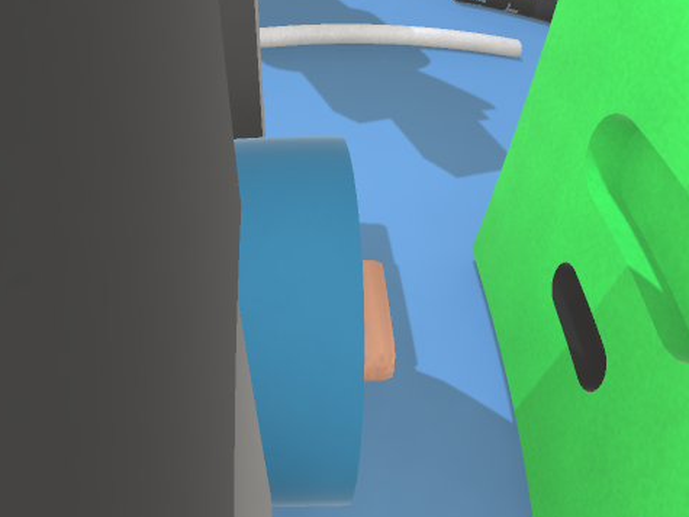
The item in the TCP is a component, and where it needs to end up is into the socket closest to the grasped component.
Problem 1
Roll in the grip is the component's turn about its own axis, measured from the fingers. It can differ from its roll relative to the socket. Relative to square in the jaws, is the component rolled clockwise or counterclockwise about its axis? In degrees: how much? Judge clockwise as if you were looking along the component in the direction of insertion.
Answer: 0 degrees

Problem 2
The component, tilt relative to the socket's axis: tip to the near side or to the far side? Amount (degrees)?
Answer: Near side, 1 degree

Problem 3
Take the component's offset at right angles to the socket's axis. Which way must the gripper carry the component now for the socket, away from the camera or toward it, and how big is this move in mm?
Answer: Toward the camera, 4.5 mm.

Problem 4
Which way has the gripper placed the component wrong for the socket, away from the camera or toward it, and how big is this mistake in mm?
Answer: Away from the camera, 4.5 mm.

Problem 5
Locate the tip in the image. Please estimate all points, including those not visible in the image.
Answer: (385, 317)

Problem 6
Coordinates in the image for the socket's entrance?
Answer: (577, 323)

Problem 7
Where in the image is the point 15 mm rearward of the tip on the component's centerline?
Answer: (270, 318)

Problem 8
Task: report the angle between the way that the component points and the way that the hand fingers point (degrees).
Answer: 91 degrees

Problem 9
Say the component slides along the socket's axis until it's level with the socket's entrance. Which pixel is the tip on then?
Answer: (560, 328)

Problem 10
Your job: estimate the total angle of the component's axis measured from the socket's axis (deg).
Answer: 1 degree
